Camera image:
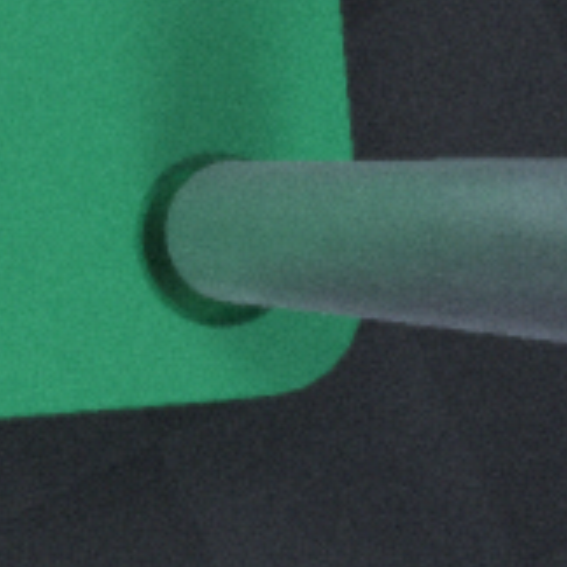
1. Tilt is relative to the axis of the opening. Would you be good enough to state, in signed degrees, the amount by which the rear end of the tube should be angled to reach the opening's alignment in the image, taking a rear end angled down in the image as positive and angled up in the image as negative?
-7°
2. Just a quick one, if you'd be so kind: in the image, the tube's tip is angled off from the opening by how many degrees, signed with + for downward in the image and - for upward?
-7°
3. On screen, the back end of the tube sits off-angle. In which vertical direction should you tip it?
Up
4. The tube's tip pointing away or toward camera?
toward
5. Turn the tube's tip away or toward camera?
away
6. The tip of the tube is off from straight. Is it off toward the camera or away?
toward
